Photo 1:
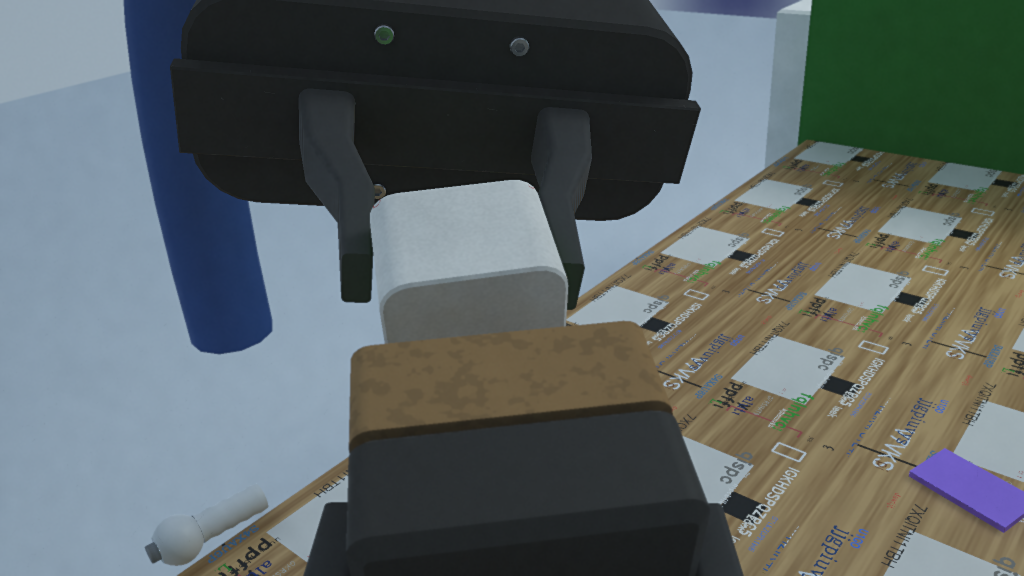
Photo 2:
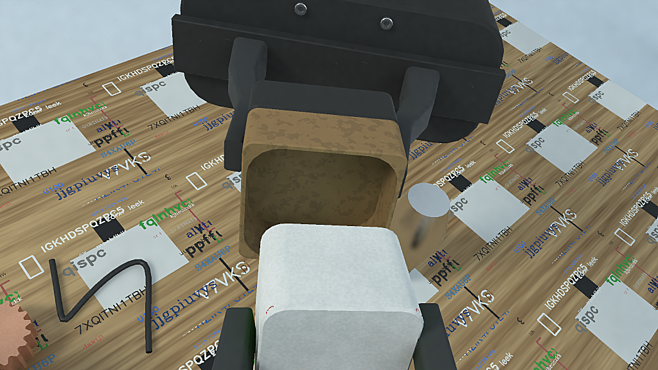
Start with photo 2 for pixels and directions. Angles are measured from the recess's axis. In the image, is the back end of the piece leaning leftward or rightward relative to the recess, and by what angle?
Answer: Rightward, 3.7°
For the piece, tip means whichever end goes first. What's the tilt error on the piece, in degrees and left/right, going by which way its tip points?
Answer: 3.7° left
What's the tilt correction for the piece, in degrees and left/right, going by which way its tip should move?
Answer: 3.7° right
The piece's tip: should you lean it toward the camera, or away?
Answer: toward
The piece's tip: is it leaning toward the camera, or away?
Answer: away
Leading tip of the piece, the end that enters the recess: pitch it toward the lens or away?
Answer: Toward the lens
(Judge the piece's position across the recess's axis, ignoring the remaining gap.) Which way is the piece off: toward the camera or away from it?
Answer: Away from the camera, 1 mm.
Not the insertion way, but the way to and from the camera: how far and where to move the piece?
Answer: 1 mm closer to the camera
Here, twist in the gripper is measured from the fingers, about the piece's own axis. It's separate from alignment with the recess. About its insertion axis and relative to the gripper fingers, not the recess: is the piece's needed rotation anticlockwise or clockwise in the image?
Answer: anticlockwise
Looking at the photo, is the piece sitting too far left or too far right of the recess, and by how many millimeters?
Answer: Too far right, 1 mm
